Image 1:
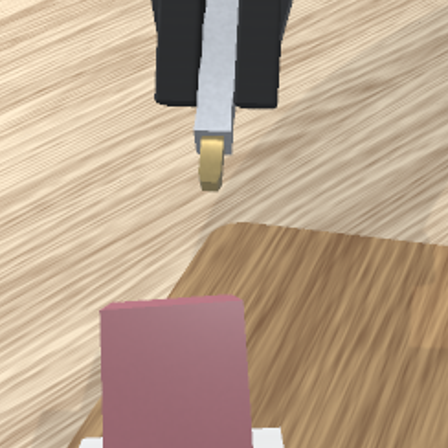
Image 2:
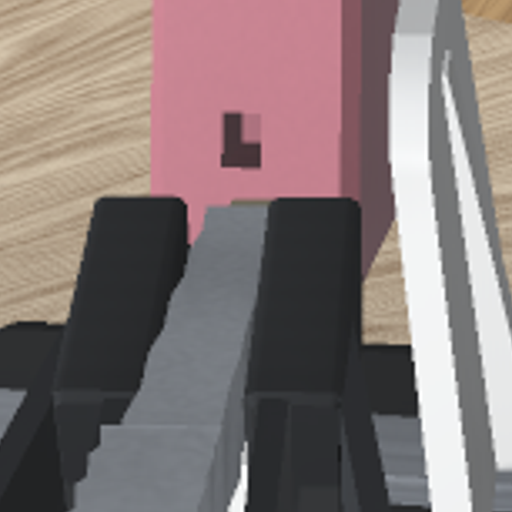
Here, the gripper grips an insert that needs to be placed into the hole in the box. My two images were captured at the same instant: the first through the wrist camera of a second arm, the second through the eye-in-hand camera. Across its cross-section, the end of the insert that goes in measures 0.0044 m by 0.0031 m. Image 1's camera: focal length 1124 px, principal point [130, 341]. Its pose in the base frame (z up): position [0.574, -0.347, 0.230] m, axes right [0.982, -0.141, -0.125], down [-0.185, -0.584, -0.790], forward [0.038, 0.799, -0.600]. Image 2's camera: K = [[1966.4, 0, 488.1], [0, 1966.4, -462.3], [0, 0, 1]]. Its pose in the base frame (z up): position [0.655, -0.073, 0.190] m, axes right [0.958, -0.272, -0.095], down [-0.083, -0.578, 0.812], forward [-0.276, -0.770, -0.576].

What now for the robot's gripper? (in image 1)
Swing the insert's tail end 7.6 deg left, pivoting on its tip. Move the insert 6 mm left. Then push it straight in.
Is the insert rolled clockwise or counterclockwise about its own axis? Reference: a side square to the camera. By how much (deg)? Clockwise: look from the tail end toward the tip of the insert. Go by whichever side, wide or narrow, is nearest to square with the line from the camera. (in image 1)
Can't tell exactly from this view: somewhere between 26.0 deg clockwise and 2.0 deg counterclockwise. A closer look or another angle would help.
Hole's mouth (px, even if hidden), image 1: [172, 325]
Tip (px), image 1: [209, 186]
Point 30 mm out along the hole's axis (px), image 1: [163, 127]
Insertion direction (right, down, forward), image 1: [0.03, 0.96, -0.29]
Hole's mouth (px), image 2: [241, 140]
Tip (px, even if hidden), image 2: [255, 223]
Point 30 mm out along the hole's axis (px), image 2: [133, 274]
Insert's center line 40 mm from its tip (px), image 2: [171, 488]
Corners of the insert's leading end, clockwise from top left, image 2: [239, 202], [270, 202], [270, 245], [239, 245]
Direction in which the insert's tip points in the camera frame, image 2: [-0.01, 0.00, 1.00]
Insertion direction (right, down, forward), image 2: [0.12, 0.00, 0.99]
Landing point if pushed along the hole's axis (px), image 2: [313, 138]
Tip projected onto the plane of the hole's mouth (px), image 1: [217, 323]
